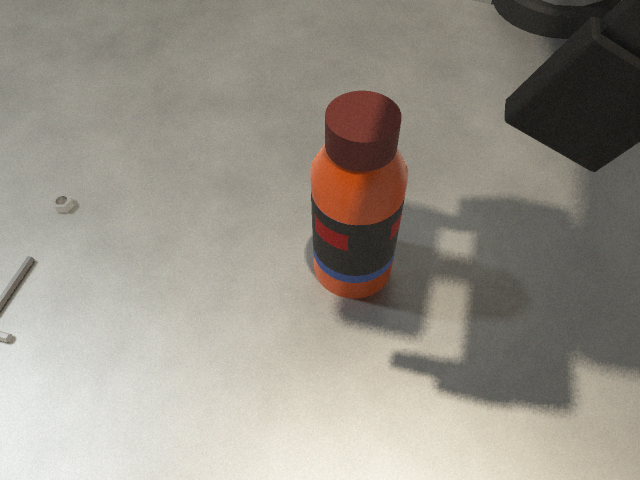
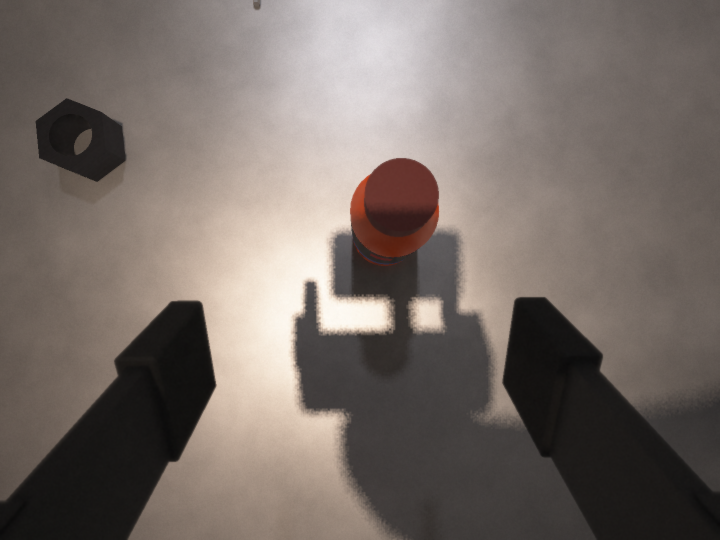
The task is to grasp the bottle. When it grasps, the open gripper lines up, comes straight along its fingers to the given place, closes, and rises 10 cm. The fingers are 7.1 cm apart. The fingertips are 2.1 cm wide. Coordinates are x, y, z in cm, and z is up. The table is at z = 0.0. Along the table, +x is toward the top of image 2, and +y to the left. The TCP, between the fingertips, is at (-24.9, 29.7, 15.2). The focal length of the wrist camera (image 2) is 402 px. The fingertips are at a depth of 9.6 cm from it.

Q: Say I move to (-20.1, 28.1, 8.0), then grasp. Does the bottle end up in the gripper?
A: Yes

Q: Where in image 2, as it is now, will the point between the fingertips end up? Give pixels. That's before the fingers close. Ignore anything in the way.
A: (398, 209)

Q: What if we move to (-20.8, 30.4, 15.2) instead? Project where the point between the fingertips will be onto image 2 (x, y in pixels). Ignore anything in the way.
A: (330, 175)

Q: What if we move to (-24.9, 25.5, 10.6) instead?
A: (478, 327)

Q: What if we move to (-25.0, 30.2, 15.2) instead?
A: (339, 347)

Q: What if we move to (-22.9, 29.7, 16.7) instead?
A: (359, 252)

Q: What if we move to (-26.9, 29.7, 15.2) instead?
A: (359, 429)

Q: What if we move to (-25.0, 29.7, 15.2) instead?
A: (359, 346)
